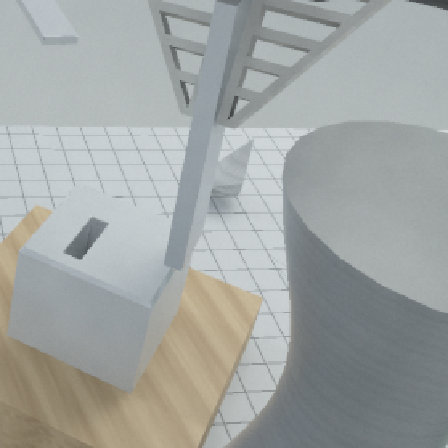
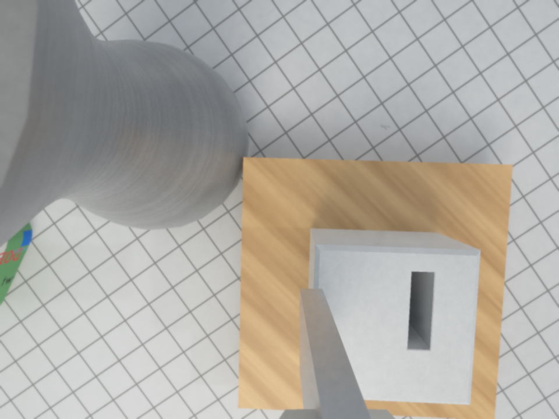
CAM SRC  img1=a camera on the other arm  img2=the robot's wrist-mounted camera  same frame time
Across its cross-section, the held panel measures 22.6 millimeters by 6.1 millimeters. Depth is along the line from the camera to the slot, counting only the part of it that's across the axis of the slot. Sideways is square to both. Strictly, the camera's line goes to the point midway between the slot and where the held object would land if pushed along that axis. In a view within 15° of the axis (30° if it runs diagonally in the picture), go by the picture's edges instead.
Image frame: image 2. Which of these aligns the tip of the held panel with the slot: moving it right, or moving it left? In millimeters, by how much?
Right, 29.9 mm
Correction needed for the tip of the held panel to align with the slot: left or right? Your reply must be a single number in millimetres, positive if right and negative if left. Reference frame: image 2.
29.9
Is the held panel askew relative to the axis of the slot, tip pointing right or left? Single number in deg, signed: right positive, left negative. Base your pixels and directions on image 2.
-2
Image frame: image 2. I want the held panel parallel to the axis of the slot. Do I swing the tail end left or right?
Left
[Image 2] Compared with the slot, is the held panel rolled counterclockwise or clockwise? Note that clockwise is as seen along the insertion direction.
Counterclockwise
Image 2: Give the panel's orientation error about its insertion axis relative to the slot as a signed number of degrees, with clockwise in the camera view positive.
-2°
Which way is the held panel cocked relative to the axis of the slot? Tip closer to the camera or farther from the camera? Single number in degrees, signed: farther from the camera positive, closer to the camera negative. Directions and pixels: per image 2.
-1
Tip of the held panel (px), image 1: (183, 248)
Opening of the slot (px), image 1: (86, 237)
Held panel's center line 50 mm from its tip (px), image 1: (210, 117)
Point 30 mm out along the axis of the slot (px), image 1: (100, 164)
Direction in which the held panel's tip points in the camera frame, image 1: [-0.09, 0.87, 0.49]
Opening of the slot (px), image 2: (421, 311)
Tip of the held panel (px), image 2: (310, 328)
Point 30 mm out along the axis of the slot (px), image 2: (460, 354)
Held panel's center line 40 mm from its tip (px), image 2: (326, 408)
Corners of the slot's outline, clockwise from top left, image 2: (411, 271), (434, 272), (430, 350), (407, 349)
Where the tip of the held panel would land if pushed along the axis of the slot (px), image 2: (309, 319)
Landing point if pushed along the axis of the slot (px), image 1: (178, 267)
